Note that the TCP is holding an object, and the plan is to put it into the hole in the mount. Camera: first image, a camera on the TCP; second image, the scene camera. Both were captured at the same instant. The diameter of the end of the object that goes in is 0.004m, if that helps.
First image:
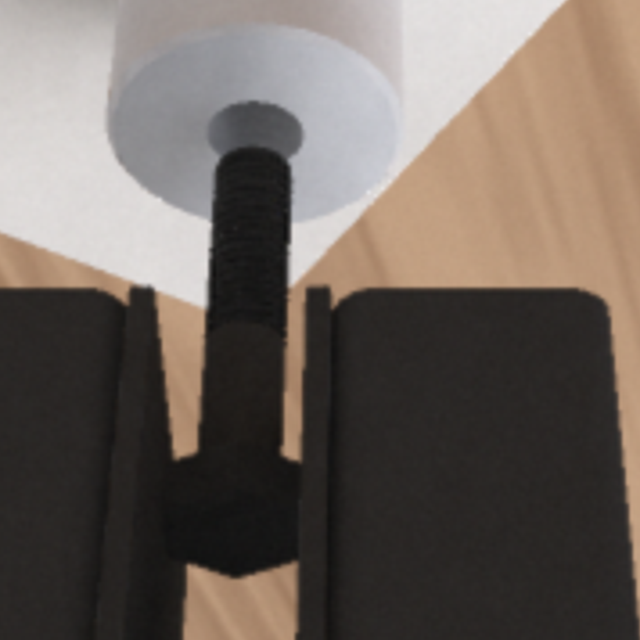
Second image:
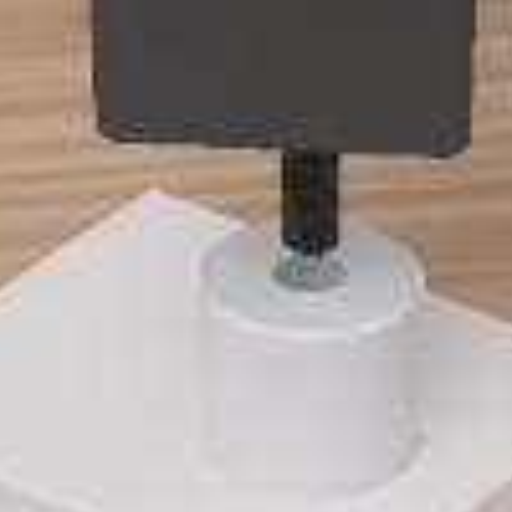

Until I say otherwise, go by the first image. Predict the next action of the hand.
It's lined up and straight, so guide it straight in.
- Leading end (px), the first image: (253,170)
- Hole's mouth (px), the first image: (255,134)
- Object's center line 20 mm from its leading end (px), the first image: (236,509)
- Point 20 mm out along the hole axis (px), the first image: (238,463)
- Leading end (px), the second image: (310,241)
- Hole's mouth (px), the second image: (309,273)
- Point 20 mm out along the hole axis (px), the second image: (309,3)
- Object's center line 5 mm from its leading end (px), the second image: (310,175)
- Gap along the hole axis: 2.5 mm
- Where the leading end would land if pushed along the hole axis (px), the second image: (310,273)
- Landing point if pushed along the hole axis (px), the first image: (255,134)
